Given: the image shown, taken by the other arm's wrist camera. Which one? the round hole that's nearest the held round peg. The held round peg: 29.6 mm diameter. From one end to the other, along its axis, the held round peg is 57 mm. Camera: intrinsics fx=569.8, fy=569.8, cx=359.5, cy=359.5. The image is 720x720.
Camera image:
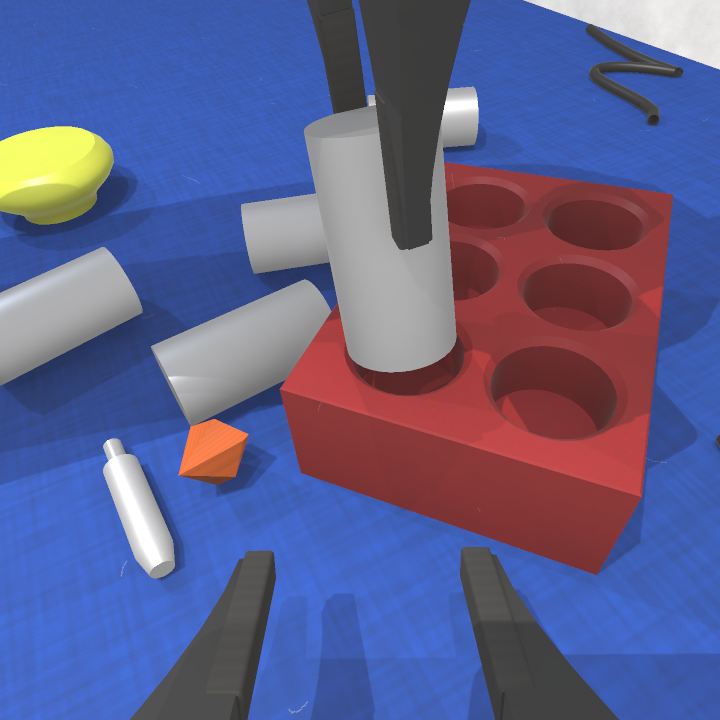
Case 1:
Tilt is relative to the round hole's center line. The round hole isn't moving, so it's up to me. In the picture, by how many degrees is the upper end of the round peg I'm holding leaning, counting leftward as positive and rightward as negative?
5.9°

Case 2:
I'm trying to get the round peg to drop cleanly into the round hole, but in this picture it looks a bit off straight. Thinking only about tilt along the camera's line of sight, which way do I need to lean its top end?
Toward the camera

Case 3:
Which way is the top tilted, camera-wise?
Away from the camera.

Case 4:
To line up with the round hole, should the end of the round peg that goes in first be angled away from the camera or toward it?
away

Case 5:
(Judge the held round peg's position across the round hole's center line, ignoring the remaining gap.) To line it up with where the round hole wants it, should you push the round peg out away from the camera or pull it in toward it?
Push out

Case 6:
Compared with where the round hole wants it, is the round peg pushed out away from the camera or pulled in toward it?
Pulled in

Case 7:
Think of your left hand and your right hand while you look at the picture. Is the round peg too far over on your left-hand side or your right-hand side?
It's too far over on the left-hand side.

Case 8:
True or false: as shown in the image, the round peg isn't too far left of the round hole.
False

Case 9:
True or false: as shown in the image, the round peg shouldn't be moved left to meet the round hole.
True
